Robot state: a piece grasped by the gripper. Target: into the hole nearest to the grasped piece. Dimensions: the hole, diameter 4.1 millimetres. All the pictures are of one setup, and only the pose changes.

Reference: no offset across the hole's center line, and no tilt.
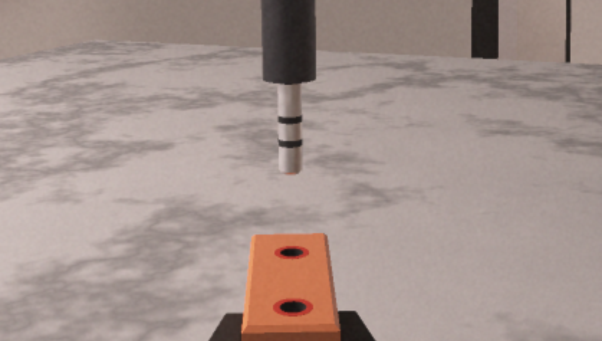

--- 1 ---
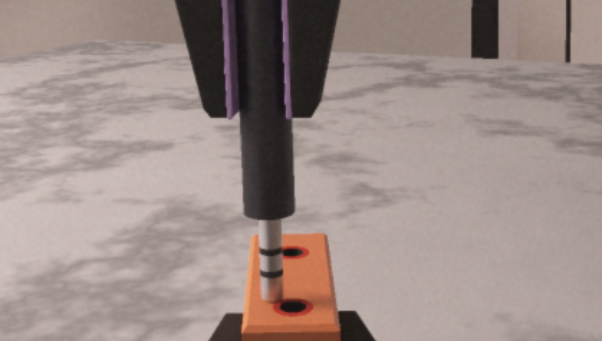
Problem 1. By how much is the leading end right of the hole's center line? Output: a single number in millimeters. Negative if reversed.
-3.0
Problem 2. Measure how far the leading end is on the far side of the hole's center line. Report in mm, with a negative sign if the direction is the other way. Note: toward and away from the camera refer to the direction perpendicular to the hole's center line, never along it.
2.3
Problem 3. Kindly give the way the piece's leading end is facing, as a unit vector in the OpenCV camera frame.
[0.03, 0.99, 0.13]

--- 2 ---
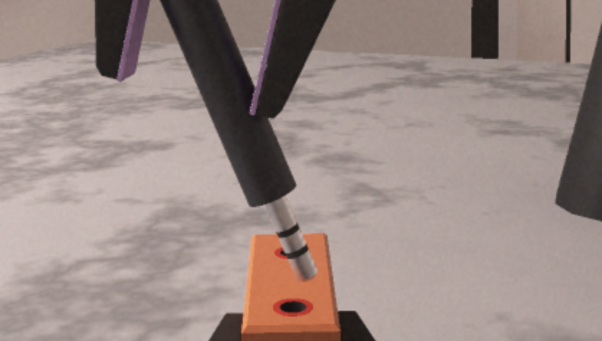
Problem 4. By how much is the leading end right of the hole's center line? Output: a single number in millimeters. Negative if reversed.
2.4
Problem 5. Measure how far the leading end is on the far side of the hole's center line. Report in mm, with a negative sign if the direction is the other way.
1.7
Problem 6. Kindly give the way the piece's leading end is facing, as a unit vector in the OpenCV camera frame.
[0.39, 0.92, 0.10]
